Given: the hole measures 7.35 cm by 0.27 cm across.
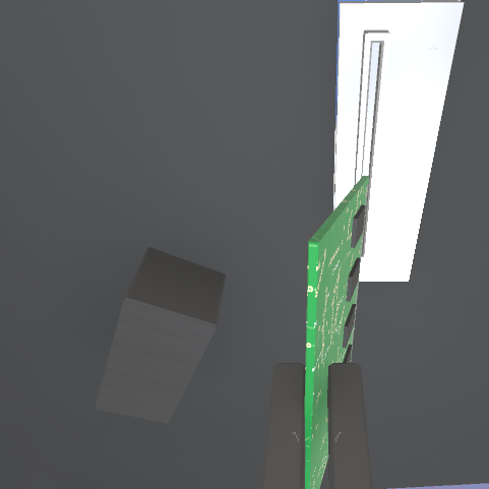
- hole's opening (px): [366, 169]
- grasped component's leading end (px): [354, 297]
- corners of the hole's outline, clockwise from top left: [372, 45], [382, 44], [363, 255], [356, 255]
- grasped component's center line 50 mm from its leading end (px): [312, 408]
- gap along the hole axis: 42.6 mm
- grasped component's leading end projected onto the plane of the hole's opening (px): [348, 226]
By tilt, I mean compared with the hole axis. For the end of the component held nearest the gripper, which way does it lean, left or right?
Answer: left
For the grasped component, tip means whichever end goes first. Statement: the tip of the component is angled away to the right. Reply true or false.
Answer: true
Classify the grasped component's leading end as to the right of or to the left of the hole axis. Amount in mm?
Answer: left, 9.8 mm
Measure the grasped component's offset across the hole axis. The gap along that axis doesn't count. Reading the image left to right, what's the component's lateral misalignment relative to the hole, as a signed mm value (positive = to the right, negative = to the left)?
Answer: -9.8 mm
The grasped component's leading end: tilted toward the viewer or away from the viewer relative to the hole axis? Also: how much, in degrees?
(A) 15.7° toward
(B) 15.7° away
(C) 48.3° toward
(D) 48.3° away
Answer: B
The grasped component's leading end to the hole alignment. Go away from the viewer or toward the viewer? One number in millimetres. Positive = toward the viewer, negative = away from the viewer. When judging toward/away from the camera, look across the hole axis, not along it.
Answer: +20.8
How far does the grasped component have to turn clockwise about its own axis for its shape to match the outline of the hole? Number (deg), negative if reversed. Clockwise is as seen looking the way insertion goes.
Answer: -0.7
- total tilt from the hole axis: 19.1°
